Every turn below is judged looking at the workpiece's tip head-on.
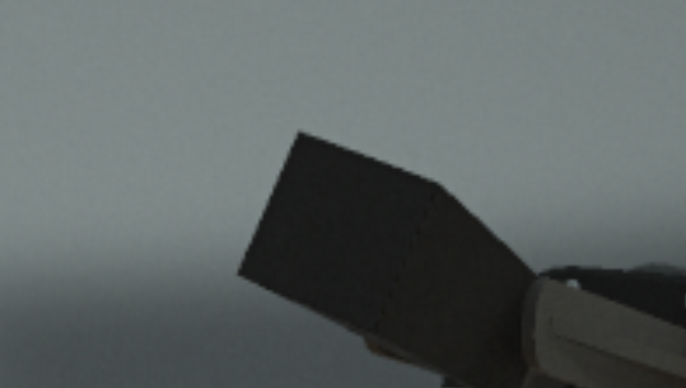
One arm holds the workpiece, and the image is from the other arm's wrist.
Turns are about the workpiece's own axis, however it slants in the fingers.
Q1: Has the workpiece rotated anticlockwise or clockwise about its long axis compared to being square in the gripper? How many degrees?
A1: Clockwise, 18 degrees
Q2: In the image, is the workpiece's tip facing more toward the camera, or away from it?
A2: Toward
